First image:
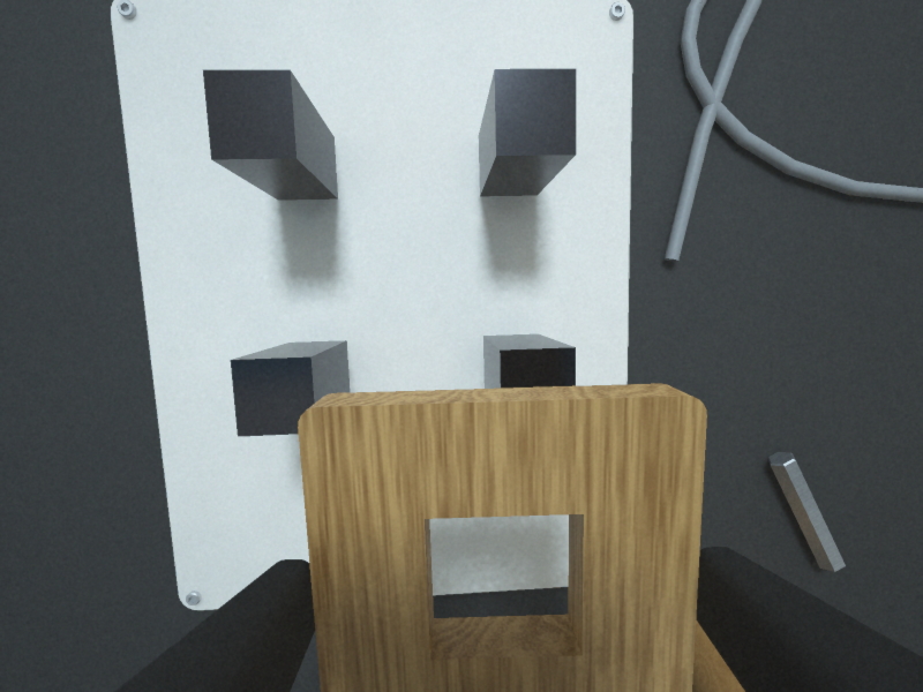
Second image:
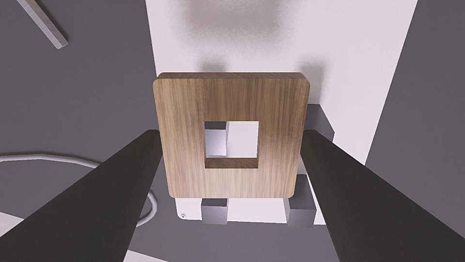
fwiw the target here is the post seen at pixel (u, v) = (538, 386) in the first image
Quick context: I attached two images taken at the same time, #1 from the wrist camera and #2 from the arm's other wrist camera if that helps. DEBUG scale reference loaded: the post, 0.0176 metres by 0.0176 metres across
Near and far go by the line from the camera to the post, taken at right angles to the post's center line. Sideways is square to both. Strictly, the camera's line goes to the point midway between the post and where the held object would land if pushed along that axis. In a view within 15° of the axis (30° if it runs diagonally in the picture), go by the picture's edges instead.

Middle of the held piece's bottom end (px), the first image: (499, 554)
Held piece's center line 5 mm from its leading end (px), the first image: (503, 574)
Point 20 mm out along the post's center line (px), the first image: (563, 409)
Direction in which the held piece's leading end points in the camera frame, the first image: [0.00, -0.14, 0.99]
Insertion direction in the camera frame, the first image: [-0.05, -0.11, 0.99]
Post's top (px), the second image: (210, 142)
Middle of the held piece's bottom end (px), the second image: (231, 136)
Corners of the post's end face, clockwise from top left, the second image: (194, 129), (225, 129), (225, 155), (196, 154)
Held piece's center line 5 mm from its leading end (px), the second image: (231, 142)
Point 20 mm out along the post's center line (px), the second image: (206, 164)
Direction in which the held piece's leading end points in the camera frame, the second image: [0.00, -0.50, 0.86]
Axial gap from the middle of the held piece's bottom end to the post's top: 28.2 mm
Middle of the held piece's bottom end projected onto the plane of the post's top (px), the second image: (234, 107)
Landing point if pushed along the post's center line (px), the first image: (482, 481)
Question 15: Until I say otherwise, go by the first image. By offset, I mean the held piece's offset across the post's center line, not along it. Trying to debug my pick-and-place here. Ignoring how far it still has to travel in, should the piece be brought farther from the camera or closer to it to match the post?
Closer
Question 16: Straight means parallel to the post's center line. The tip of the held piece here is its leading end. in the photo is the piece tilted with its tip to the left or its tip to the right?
right
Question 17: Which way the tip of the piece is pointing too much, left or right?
It points too much to the right.
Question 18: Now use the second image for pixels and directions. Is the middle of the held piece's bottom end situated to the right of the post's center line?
Yes
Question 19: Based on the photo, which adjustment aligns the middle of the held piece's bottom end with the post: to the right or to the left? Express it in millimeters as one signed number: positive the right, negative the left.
-9.8
